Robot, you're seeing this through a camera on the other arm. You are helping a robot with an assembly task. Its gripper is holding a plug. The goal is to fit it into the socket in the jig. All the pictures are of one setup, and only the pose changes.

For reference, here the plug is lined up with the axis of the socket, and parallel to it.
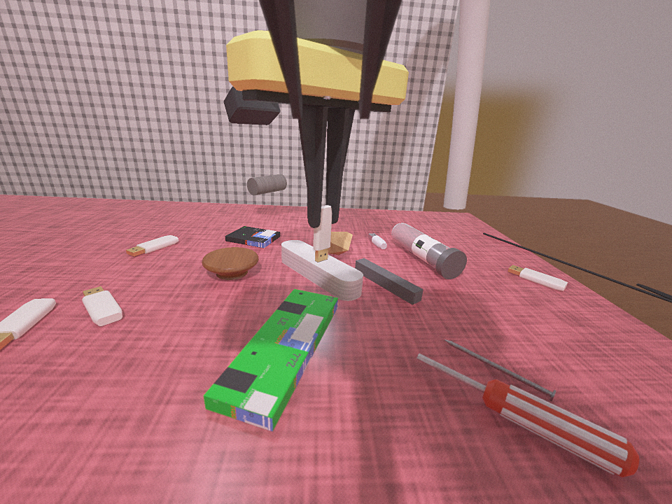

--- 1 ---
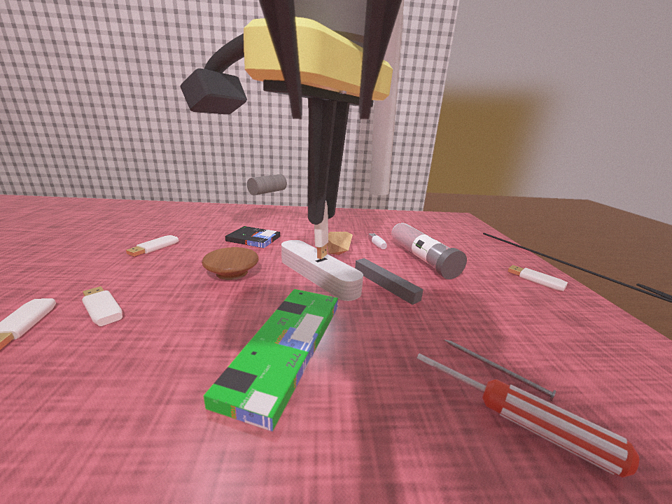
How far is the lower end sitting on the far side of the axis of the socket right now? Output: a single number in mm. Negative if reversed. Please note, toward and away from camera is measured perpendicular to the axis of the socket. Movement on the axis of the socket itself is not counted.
-2.1
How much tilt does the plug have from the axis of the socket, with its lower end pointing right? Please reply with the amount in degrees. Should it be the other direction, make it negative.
+4
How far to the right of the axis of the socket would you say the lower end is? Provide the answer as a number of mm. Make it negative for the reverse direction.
+0.7

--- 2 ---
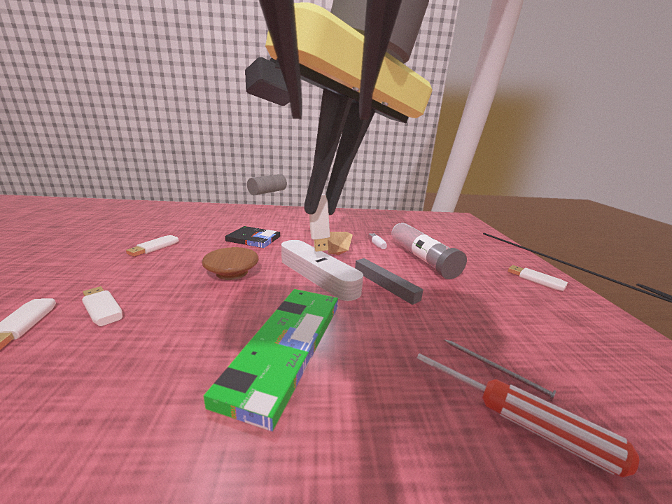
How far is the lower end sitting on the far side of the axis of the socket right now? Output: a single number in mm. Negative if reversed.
+1.5
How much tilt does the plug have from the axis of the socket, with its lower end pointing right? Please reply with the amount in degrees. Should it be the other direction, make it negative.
+6
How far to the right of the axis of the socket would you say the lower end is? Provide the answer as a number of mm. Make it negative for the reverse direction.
-0.1

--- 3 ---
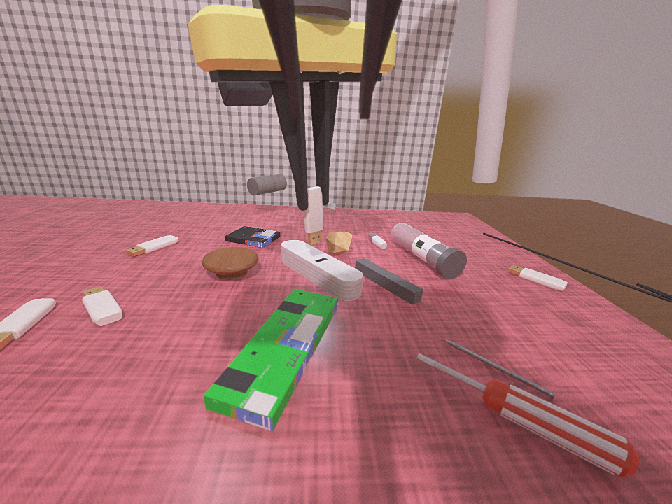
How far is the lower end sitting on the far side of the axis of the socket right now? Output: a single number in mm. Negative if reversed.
+2.2
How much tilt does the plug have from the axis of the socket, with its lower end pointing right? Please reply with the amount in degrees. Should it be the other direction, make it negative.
+4
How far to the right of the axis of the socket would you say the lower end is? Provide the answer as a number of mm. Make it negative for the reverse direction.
-6.3

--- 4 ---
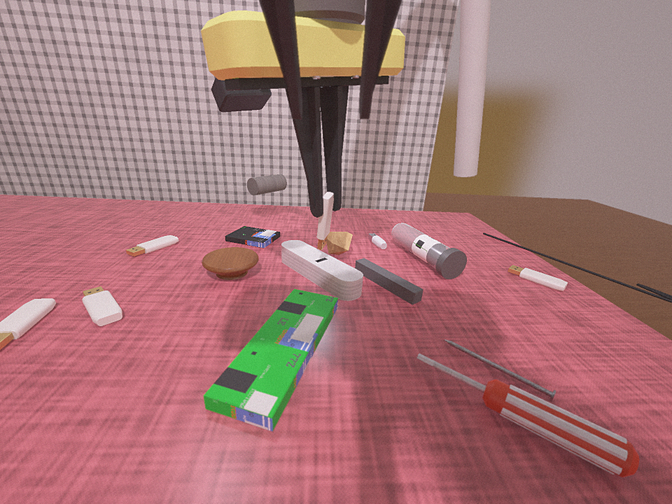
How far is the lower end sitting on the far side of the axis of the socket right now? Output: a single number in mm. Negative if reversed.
0.0
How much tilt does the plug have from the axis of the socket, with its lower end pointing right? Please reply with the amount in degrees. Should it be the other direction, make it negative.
-4
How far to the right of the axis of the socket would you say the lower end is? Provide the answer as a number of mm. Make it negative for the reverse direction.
0.0

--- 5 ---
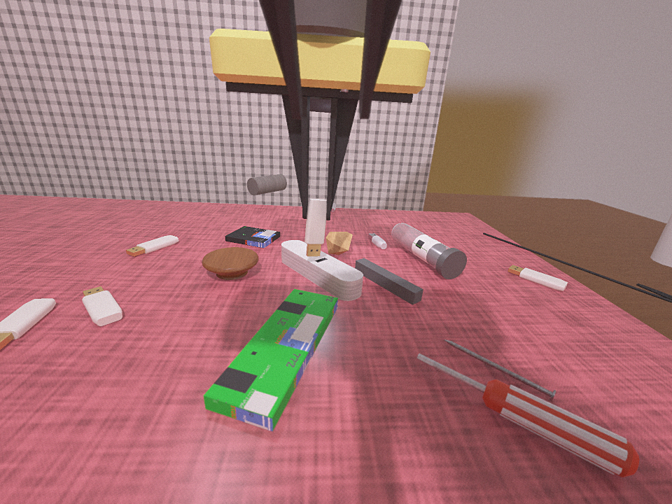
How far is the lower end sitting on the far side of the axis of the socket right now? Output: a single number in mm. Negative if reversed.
-6.0
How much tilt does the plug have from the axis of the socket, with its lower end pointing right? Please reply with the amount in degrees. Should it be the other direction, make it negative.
-3
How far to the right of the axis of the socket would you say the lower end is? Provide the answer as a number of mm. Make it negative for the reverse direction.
-7.7

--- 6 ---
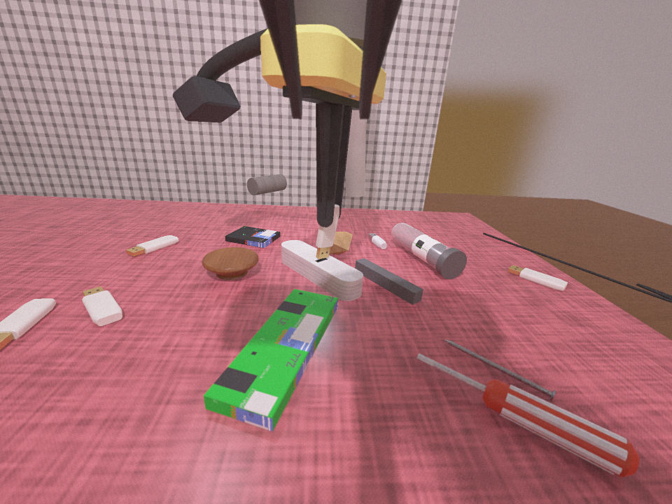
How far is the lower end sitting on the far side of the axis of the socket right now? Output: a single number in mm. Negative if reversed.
+1.5
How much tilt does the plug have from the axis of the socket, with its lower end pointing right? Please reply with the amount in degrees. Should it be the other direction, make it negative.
-7
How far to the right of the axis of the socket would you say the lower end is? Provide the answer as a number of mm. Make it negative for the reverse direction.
+0.7

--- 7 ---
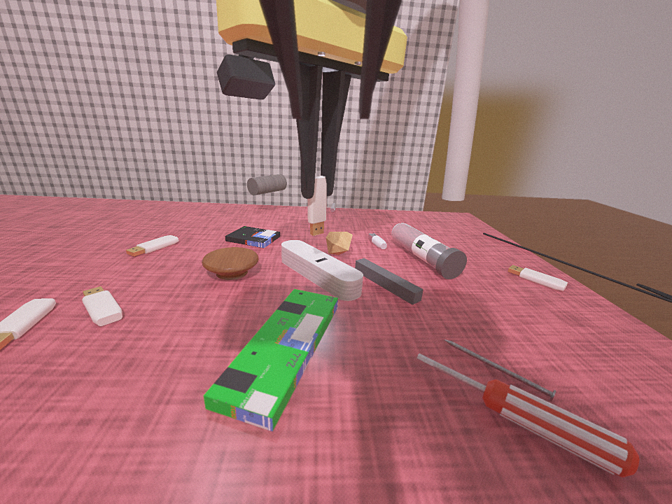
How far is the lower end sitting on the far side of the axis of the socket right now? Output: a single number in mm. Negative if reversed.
+1.6
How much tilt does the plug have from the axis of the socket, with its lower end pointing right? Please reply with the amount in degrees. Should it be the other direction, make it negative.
+2
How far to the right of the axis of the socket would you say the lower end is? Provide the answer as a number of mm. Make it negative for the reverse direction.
-4.7
